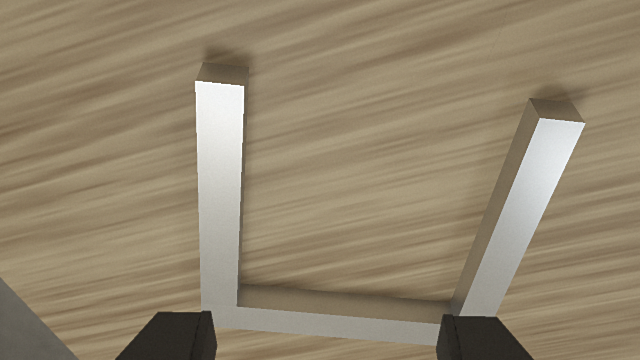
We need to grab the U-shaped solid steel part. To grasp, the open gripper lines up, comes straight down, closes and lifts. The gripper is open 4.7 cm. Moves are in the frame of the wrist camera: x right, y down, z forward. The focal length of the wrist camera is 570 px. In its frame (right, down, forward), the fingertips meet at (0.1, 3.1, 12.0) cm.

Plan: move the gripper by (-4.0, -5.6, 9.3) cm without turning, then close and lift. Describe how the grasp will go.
It swings in the fingers, since they grip too far from its center of mass.

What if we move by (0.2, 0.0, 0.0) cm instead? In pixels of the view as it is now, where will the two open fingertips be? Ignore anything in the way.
(226, 327) and (449, 330)

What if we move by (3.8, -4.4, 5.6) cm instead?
(372, 136) and (525, 138)

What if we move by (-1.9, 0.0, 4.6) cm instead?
(177, 286) and (339, 288)

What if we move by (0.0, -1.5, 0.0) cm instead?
(214, 256) and (438, 259)
